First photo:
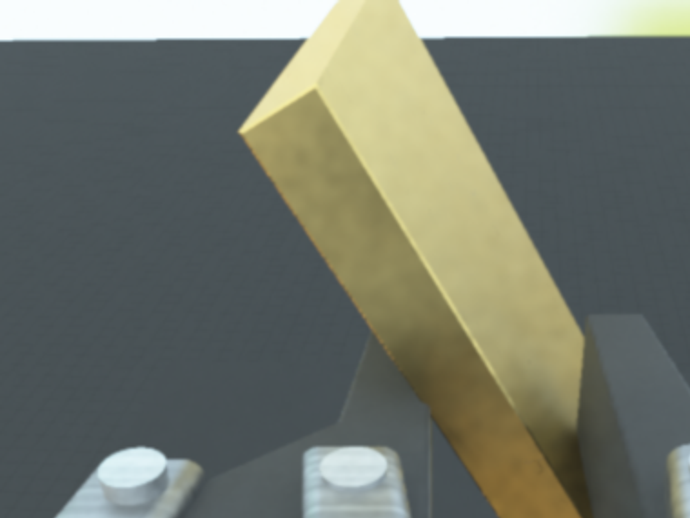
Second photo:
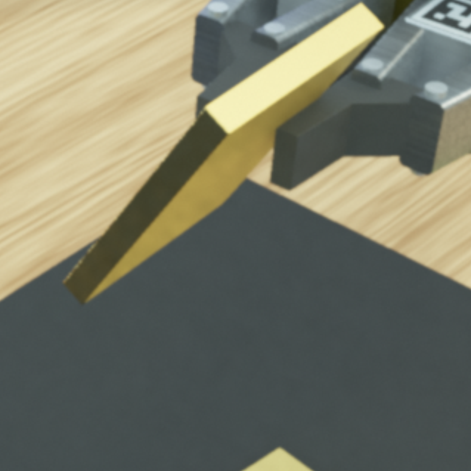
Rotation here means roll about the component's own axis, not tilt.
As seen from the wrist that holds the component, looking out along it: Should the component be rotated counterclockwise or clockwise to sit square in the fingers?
clockwise
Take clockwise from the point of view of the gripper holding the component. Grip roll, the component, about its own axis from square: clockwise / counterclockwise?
counterclockwise
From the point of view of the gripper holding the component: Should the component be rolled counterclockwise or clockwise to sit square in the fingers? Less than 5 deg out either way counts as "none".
clockwise
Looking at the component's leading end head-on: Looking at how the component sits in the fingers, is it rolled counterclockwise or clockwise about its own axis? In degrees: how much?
clockwise, 29 deg
